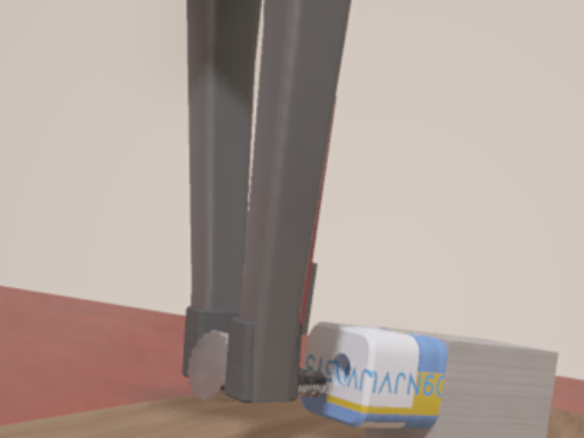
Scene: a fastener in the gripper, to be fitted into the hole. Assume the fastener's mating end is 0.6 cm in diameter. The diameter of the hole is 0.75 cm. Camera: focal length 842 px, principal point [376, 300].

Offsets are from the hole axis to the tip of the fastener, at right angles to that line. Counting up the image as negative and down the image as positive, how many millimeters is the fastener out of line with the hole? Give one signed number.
+4 mm
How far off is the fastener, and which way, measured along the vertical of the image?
4 mm toward the bottom
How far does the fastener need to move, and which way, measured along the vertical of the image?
4 mm toward the top
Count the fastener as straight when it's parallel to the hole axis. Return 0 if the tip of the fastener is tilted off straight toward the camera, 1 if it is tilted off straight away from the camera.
1
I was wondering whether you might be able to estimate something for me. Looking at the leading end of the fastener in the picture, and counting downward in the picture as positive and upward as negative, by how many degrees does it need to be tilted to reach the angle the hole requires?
-5°
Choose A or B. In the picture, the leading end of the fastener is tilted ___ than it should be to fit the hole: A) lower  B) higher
A
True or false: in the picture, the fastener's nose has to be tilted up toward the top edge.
True
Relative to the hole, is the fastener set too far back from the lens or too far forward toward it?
Too far back from the lens, 6 mm.
